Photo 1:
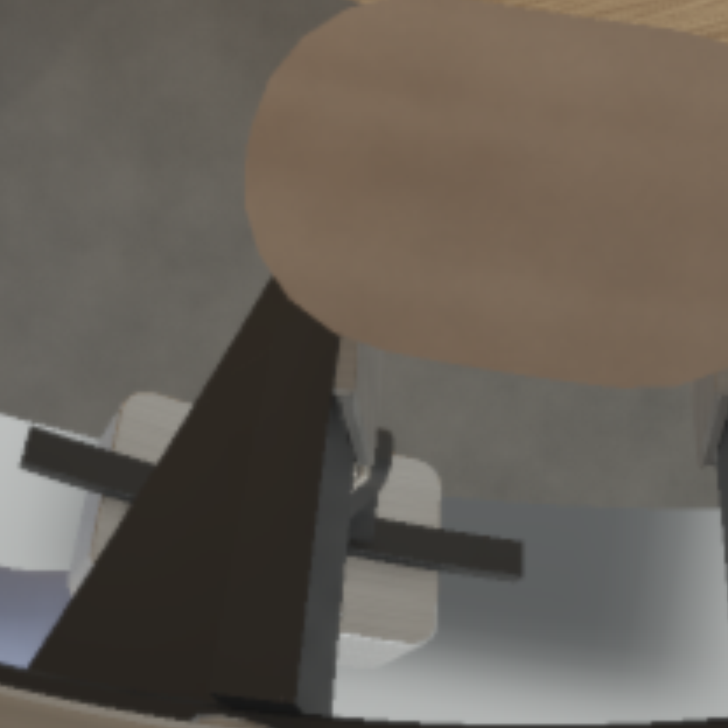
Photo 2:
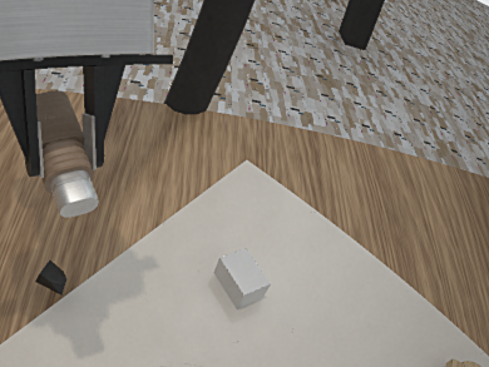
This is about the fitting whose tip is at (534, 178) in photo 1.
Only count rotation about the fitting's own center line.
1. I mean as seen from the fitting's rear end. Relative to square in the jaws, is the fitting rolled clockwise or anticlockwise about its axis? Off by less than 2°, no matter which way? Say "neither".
Clockwise
